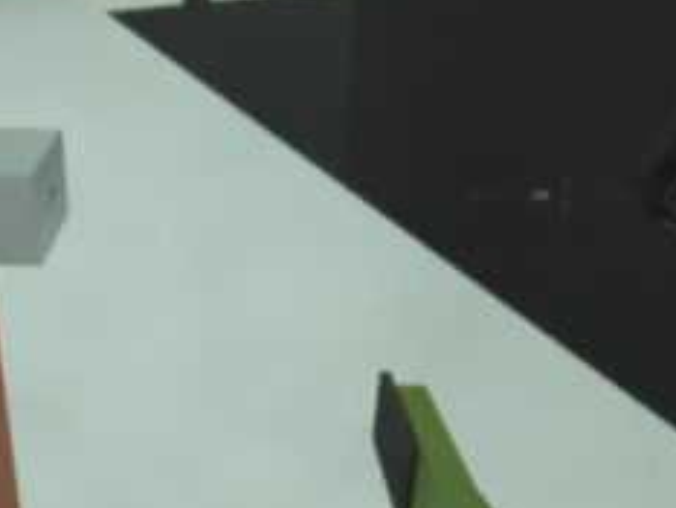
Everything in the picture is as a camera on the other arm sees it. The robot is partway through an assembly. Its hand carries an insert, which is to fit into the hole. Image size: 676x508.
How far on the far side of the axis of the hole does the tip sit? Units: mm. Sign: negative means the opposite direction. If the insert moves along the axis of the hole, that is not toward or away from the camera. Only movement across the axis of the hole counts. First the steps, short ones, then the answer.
Tip at [475, 194], hole at [51, 195]
Gap along the axis ≈ 65.9 mm
Pushed straight in, it lands at [48, 182]
Its miss has a component of 3.8 px nearer to the camera
Scale that way ≈ 1.5 px/mm
Offset = 3.8 / 1.5 = 2.5 mm
So: -2.5

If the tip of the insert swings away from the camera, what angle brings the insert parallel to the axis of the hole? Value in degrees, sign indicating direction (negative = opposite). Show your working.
Tip at [475, 194]
20 mm back along its center line: [618, 197]
If it were straight, that would be at [612, 198]
The difference has a component of 7.1 px nearer to the camera
At about 2.21 px/mm, that's 7.1 / 2.21 = 3.2 mm
Its back end leans asin(3.2 / 20) = 9° that way, so its tip points further from the camera
So: -9

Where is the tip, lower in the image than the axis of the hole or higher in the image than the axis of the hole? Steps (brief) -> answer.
Tip at [475, 194], hole at [51, 195]
Gap along the axis ≈ 65.9 mm
Pushed straight in, it lands at [48, 182]
Its miss has a component of 13.2 px toward the top of the picture
Scale that way ≈ 6.35 px/mm
Offset = 13.2 / 6.35 = 2.1 mm
So: higher
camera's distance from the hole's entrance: 16.2 cm
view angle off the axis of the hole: 76°
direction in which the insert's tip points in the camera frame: [-0.96, -0.06, 0.26]
